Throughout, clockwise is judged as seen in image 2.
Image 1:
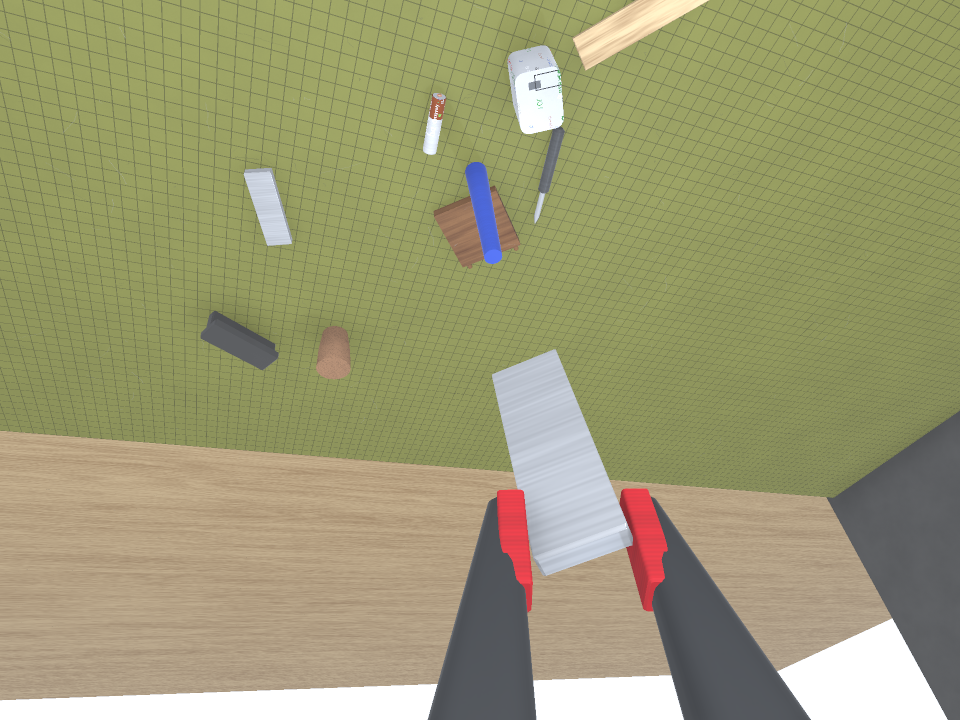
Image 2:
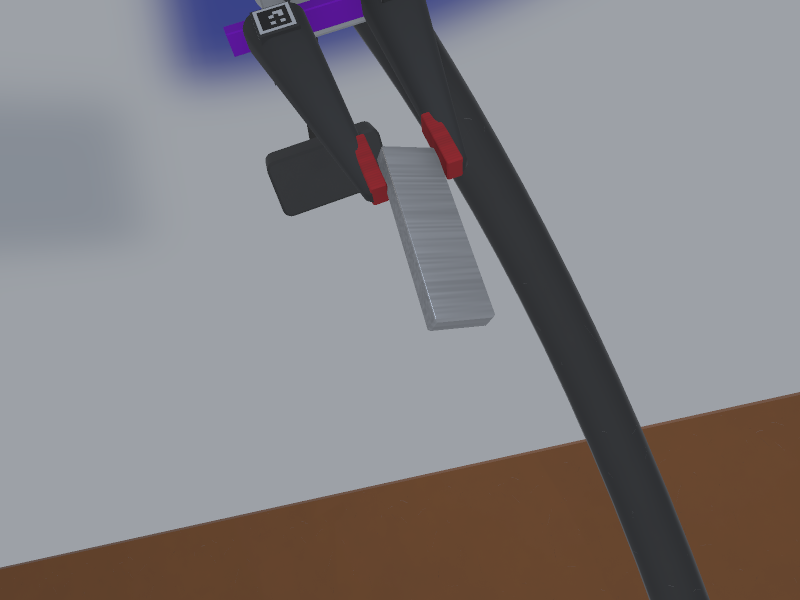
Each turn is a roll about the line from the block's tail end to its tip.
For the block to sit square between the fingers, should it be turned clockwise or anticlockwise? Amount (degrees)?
22 deg anticlockwise

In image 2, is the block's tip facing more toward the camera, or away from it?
toward

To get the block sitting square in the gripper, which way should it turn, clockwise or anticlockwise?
anticlockwise
